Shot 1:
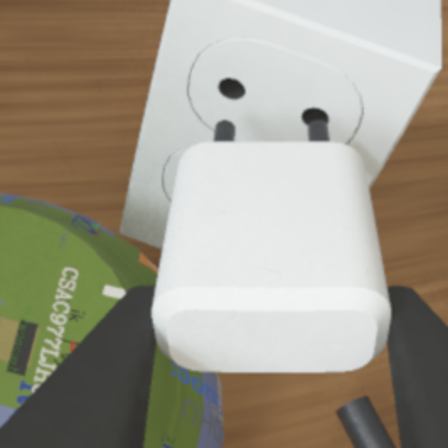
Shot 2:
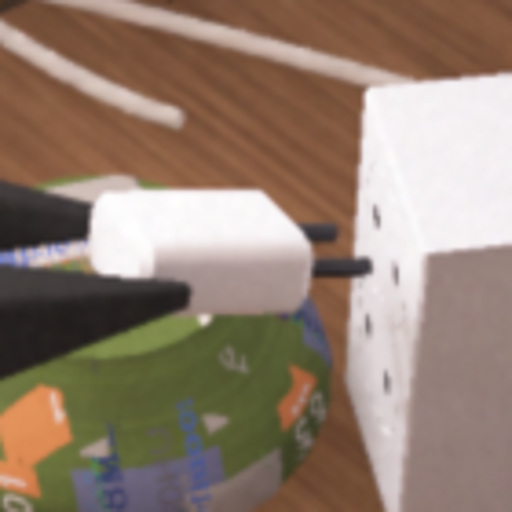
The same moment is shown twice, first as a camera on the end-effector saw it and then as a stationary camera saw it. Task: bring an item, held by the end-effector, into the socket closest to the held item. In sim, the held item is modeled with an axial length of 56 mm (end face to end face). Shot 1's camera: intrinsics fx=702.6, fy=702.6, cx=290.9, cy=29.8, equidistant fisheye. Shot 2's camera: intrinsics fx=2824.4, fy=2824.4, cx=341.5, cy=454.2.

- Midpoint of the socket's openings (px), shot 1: [273, 103]
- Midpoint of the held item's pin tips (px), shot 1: [271, 127]
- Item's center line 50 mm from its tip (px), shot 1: [271, 310]
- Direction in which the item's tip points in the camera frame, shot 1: [-0.02, -0.43, 0.90]
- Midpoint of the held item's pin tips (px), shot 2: [353, 249]
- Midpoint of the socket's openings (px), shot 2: [386, 245]
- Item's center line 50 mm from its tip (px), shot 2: [141, 254]
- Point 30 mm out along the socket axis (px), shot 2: [253, 259]
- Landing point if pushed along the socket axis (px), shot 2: [387, 245]
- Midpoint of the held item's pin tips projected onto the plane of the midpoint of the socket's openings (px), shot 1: [278, 103]
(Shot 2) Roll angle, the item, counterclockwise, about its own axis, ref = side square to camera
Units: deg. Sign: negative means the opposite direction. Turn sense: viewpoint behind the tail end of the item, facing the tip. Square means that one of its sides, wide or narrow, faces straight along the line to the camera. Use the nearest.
-24
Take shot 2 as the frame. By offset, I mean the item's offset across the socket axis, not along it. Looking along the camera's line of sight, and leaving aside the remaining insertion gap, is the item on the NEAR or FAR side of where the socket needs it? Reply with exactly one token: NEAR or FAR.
NEAR
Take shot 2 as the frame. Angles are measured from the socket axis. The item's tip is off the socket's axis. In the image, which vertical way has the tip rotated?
Down
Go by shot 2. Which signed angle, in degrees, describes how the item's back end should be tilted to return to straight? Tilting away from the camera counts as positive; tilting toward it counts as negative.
+14°
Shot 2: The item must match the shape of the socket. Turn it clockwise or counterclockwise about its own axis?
Clockwise
